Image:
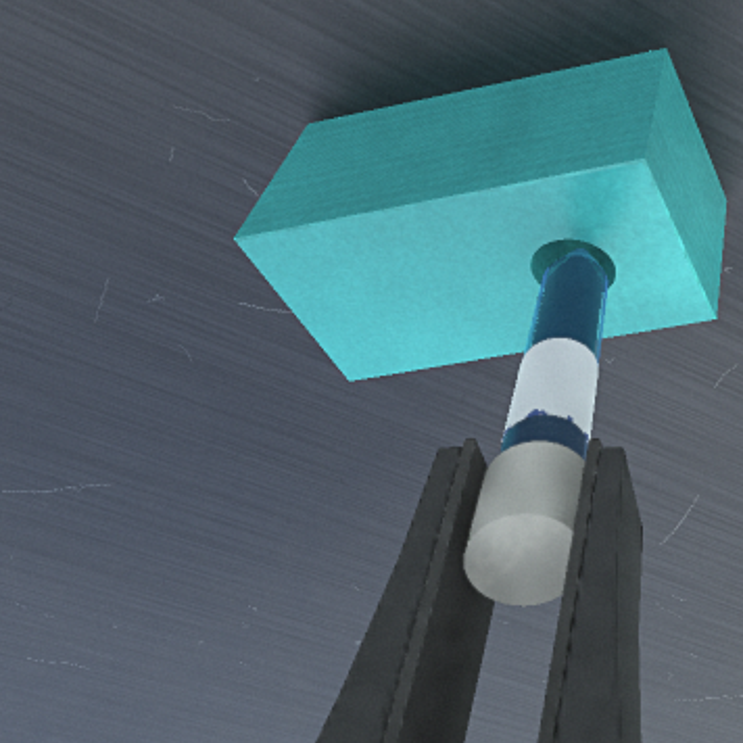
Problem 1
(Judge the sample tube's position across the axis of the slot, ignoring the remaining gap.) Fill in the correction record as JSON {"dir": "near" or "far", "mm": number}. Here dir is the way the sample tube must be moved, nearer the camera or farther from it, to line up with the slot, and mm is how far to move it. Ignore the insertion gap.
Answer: {"dir": "far", "mm": 3.7}
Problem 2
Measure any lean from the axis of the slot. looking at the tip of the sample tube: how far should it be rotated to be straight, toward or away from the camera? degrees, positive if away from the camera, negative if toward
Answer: -17.3°
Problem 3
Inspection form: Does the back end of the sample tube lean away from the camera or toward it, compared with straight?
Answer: The back end leans 17.3° toward the camera.
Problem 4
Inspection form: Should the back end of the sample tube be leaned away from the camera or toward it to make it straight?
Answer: The back end should be leaned 17.3° away from the camera.
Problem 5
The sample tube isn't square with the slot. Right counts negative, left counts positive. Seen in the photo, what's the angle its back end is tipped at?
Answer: -1.7°
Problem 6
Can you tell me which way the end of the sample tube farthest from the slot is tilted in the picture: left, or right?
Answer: Right
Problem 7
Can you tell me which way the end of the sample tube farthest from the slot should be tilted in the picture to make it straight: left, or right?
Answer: Left
